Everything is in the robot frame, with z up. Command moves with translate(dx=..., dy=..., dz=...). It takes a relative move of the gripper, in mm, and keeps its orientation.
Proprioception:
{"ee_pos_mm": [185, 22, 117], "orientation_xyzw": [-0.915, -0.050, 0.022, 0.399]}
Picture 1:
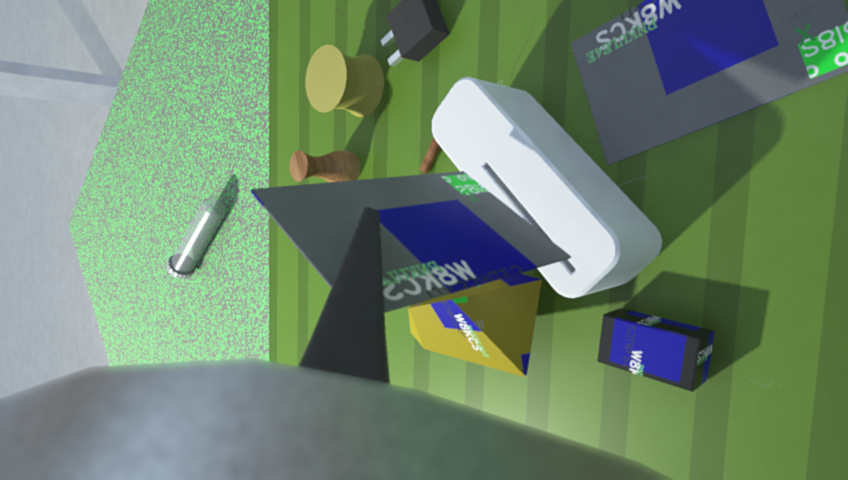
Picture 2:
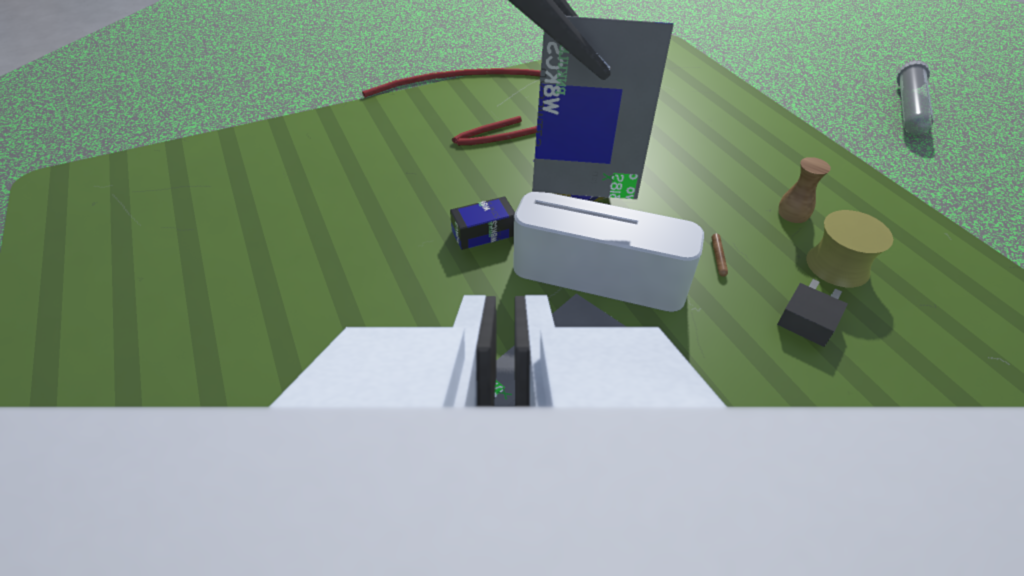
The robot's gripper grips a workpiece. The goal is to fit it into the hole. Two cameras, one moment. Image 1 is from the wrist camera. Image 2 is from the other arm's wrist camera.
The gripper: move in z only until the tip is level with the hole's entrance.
translate(dx=0, dy=0, dz=-13)
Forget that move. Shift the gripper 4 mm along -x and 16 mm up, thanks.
translate(dx=-4, dy=0, dz=16)
